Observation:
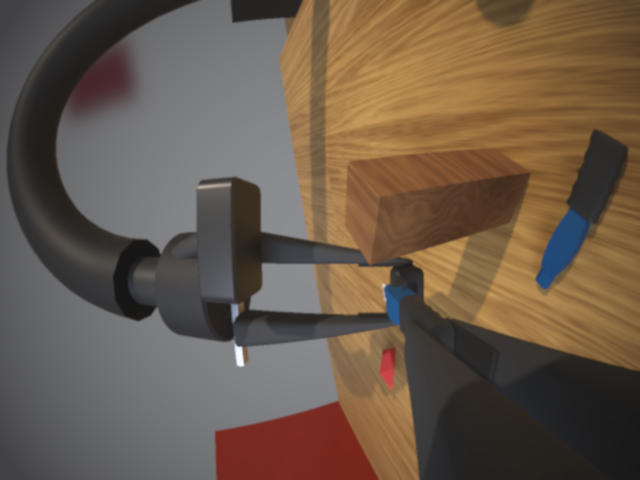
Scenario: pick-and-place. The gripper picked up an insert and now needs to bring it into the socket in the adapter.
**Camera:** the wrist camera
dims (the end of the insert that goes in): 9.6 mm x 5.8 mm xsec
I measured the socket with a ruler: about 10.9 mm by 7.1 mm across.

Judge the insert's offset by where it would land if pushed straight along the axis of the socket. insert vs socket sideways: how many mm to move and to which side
16 mm, right
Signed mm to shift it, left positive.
-16 mm
